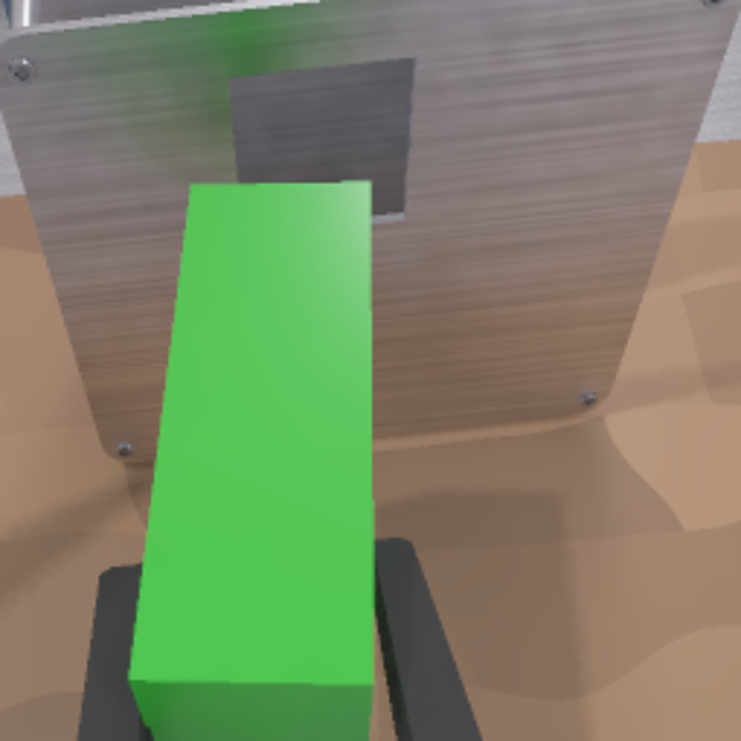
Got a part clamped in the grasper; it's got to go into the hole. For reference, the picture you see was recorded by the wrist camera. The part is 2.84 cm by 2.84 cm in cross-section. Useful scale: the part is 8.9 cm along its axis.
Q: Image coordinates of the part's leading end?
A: (283, 257)

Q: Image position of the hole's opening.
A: (323, 154)

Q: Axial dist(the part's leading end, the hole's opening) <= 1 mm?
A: No

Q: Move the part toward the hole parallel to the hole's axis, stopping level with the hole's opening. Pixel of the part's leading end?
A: (268, 159)

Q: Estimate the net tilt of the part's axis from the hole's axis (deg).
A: 8°
